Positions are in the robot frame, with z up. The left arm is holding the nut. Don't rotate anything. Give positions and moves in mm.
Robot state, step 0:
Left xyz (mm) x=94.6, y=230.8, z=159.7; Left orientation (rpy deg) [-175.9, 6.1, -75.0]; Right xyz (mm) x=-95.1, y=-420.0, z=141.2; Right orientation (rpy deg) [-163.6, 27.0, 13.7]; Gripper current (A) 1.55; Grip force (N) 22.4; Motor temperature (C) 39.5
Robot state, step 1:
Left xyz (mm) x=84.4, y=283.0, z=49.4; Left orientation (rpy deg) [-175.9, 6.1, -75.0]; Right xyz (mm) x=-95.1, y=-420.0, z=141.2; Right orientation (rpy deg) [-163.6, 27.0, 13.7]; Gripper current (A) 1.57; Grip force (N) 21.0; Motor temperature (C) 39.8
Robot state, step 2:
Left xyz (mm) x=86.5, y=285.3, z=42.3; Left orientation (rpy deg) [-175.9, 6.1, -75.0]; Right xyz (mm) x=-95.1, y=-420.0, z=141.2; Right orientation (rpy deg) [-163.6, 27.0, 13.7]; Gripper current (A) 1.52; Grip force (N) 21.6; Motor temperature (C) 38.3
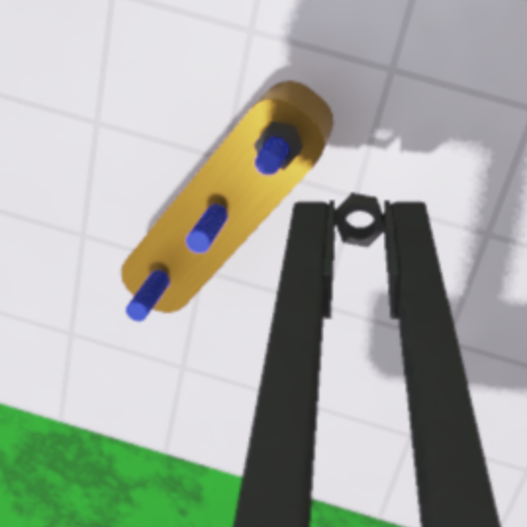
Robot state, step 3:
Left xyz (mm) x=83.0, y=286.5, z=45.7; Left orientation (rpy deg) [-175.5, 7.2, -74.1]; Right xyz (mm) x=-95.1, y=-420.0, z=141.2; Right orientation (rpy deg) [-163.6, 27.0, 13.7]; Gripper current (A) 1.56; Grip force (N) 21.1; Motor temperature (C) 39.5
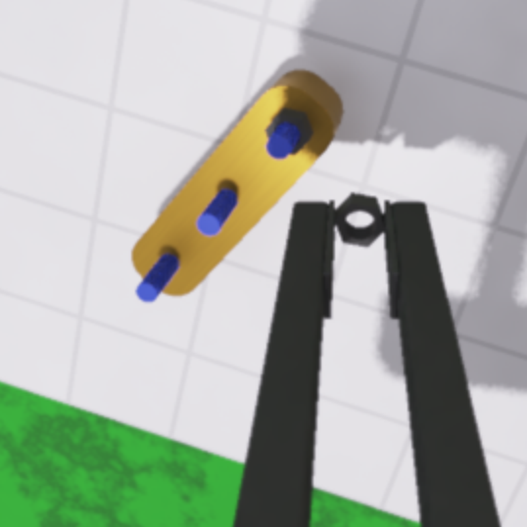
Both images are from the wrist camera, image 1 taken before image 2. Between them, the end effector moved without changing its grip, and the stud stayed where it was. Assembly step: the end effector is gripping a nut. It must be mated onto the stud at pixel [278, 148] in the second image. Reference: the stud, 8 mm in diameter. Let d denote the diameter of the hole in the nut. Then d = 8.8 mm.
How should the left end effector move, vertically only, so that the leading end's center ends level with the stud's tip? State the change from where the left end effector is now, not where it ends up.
x=0.0, y=0.0, z=-5.1
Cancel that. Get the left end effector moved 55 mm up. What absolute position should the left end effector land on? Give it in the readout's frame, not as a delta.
x=83.0, y=286.5, z=100.7
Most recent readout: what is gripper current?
1.56 A
